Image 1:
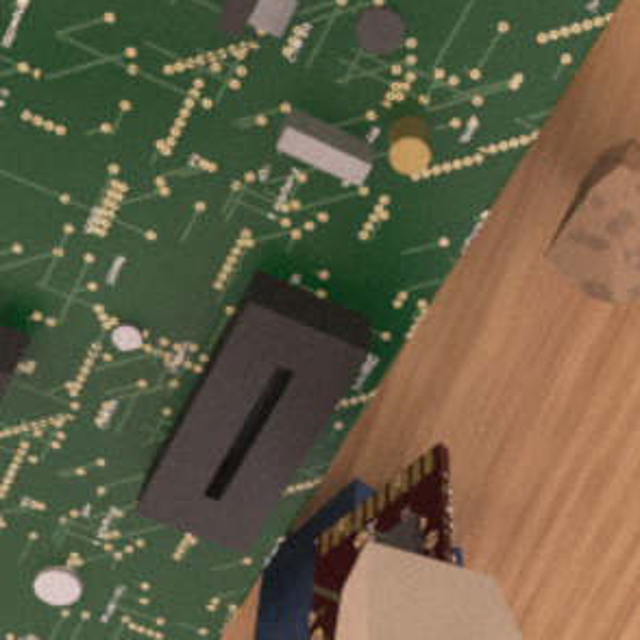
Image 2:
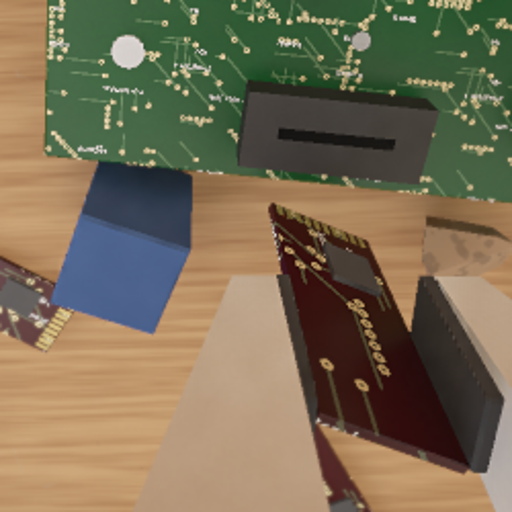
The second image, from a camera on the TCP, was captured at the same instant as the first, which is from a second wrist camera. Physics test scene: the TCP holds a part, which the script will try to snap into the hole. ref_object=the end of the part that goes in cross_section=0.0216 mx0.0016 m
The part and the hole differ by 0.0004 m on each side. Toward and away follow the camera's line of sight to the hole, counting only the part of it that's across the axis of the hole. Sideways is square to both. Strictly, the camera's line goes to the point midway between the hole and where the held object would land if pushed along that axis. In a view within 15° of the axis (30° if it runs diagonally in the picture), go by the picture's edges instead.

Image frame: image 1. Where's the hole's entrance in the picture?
[247, 435]
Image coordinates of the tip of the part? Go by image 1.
[381, 493]
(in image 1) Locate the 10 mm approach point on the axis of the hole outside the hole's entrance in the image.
[236, 494]
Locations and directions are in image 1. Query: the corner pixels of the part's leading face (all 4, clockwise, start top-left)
[317, 536], [439, 440], [448, 448], [326, 543]
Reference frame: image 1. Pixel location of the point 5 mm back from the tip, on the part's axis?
[381, 522]
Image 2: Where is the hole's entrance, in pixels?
[336, 139]
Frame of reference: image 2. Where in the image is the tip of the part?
[317, 224]
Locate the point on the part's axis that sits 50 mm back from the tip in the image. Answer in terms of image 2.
[388, 430]
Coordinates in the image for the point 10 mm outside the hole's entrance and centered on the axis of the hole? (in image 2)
[348, 162]
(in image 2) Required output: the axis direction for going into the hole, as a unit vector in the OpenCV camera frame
[0.03, -0.38, 0.92]
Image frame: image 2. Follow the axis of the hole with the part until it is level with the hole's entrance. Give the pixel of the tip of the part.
[317, 222]
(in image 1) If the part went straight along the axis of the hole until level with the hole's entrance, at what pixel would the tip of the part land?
[381, 490]
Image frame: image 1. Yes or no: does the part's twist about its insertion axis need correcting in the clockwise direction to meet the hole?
No
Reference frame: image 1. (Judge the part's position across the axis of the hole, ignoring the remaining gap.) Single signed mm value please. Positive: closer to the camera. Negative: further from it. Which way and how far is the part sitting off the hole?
-7
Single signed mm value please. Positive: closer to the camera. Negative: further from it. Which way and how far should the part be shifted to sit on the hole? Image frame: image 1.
7
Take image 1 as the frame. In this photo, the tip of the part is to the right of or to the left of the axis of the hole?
Right
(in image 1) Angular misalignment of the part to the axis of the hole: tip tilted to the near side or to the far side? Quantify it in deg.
Far side, 0.2°
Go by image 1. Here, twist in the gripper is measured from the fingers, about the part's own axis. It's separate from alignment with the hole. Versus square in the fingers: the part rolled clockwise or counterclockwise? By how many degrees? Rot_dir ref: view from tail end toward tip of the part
Clockwise, 24.1°
